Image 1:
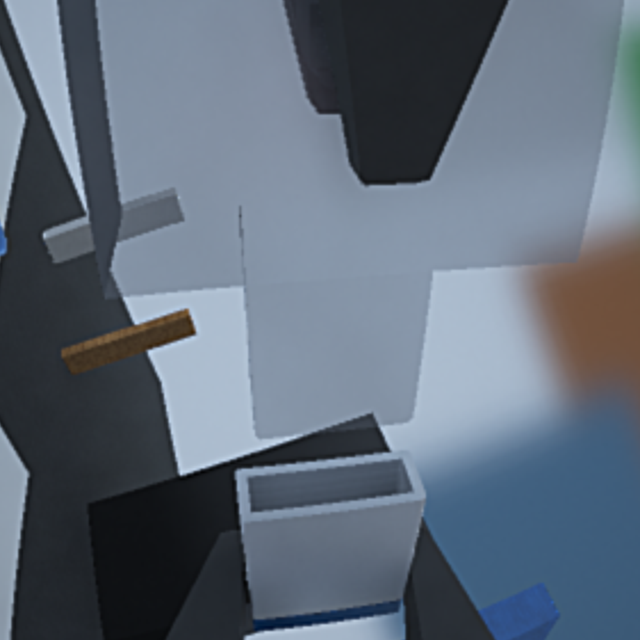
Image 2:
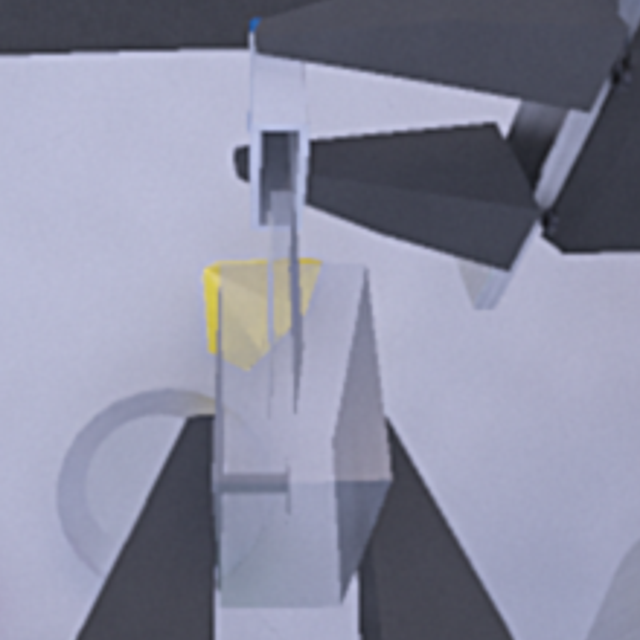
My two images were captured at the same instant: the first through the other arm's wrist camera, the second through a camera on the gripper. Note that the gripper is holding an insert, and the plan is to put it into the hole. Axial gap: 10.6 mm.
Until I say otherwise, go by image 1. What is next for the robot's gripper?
It's lined up and straight, so slide it straight in.
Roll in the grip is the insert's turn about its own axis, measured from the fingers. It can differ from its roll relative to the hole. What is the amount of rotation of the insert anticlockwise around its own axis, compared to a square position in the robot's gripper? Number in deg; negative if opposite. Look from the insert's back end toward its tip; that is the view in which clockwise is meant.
0
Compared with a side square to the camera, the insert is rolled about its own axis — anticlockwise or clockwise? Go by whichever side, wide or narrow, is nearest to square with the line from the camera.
anticlockwise
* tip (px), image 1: (332, 421)
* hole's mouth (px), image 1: (329, 485)
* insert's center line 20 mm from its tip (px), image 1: (338, 259)
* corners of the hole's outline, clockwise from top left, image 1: (246, 476), (402, 458), (414, 492), (251, 512)
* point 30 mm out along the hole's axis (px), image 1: (338, 265)
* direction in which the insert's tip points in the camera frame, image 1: [0.02, 0.81, 0.59]
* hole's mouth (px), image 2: (278, 180)
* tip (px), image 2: (280, 232)
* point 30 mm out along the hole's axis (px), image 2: (284, 345)
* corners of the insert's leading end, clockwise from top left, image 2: (270, 191), (293, 191), (288, 269), (267, 269)
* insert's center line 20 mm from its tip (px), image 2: (284, 349)
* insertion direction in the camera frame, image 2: [0.02, -0.66, 0.75]
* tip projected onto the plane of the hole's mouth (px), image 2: (278, 180)
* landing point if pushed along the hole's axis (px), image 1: (329, 485)
